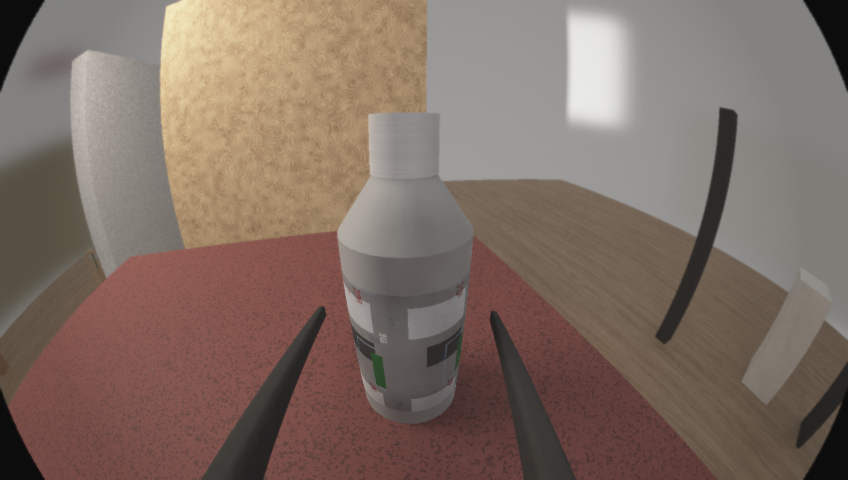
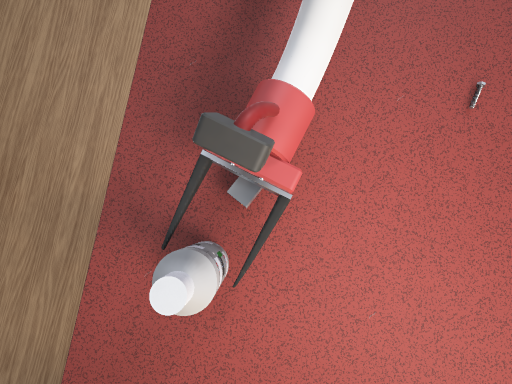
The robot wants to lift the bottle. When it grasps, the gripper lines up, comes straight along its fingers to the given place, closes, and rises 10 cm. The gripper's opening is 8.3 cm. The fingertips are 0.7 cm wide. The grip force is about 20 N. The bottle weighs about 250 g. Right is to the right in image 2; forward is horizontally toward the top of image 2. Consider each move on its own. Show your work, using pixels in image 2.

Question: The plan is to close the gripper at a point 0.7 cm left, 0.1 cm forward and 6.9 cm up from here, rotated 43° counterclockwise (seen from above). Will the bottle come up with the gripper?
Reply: Open fingertips: [123, 294] and [221, 265]
Their height above the table: 13.7 cm
Way in: clear.
The fingers overlap it by 0.6 cm from their tips.
They meet a corner or a slope.
That's too steep for friction to hold.
Answer: No

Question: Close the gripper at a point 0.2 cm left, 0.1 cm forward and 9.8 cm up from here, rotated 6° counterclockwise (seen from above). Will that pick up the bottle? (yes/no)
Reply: Open fingertips: [114, 267] and [220, 310]
Their height above the table: 16.6 cm
Way in: clear.
Between the pads: nothing. They close 0.3 cm to the side of it.
Answer: no

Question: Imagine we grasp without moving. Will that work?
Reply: Open fingertips: [163, 249] and [232, 286]
Their height above the table: 6.7 cm
Way in: clear.
The fingers overlap it by 2.3 cm from their tips.
Width at the pads: 5.7 cm
Once gripped, the pads press on it about 15° from head-on.
Weight: about 250 g
Center of mass: [195, 273]
The pads can hold that.
Answer: Yes.

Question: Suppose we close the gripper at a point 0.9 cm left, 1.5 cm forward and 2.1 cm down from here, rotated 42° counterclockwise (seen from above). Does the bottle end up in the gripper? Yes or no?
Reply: Open fingertips: [158, 261] and [229, 242]
Their height above the table: 4.6 cm
Way in: clear.
The fingers overlap it by 0.8 cm from their tips.
They only catch its edge, so the first finger pushes it aside.
Answer: No
